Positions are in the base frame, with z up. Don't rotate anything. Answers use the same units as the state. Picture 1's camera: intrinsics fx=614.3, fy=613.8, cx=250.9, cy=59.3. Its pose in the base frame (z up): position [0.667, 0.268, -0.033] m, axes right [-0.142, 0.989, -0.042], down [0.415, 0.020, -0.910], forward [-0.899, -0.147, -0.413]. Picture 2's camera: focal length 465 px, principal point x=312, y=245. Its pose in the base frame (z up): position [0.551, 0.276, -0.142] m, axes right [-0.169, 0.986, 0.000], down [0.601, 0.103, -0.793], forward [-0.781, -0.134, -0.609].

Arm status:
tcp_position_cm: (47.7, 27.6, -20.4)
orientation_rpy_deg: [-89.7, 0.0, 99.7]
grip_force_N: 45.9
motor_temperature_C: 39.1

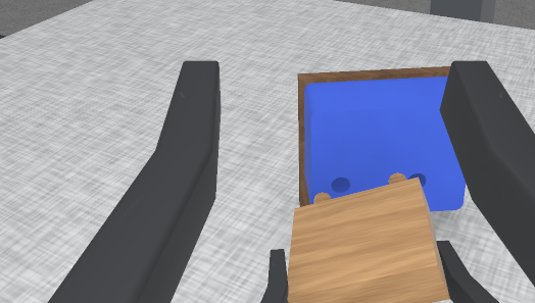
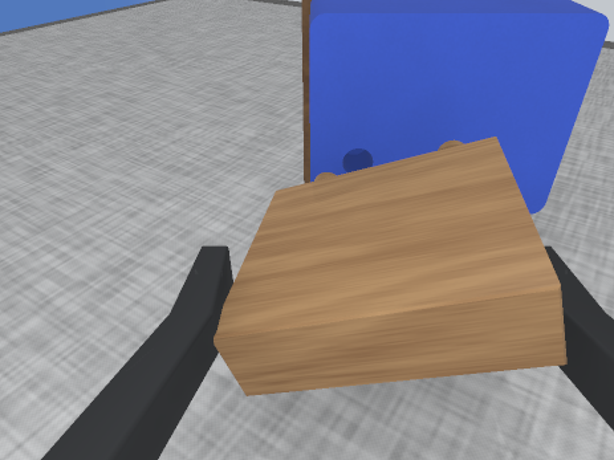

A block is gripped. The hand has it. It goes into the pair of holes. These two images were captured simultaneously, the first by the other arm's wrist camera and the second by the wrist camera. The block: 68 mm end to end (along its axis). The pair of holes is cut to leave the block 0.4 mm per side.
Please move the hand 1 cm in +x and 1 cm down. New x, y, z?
(48.7, 27.6, -21.4)
